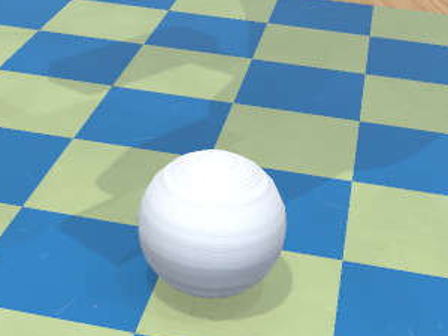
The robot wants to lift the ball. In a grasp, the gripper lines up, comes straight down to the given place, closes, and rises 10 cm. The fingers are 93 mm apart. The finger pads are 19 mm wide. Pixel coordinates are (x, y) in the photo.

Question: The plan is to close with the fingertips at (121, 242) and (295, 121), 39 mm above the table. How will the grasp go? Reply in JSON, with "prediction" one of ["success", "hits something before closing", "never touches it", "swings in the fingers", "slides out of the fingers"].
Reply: {"prediction": "slides out of the fingers"}
